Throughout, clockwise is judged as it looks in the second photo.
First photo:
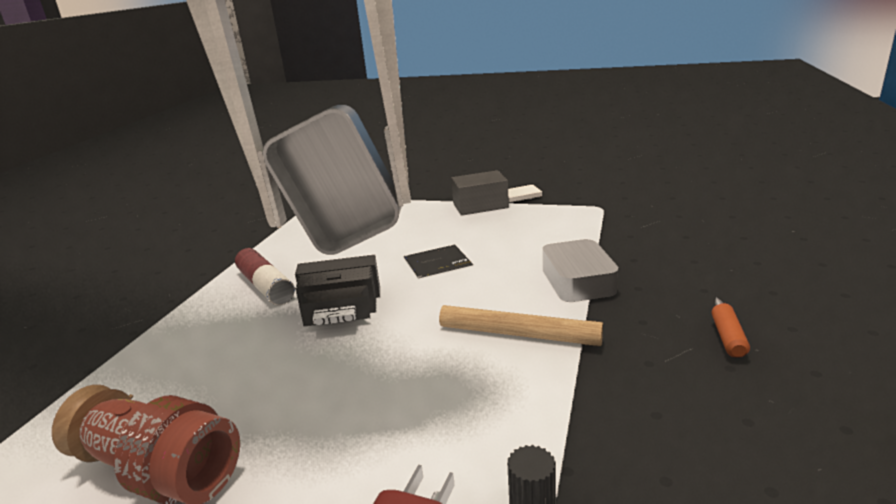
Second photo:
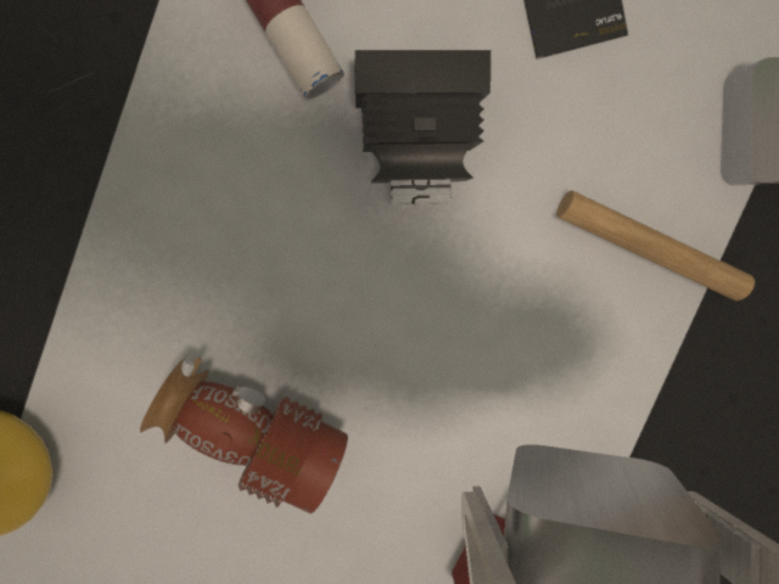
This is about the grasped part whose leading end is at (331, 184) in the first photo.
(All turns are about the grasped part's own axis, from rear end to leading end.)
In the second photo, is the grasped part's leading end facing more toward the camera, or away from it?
Away
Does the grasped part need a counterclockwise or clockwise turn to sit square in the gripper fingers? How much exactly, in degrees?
Counterclockwise, 17°
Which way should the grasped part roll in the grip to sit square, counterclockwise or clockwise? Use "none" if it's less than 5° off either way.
Counterclockwise
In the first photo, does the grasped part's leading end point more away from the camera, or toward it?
Toward
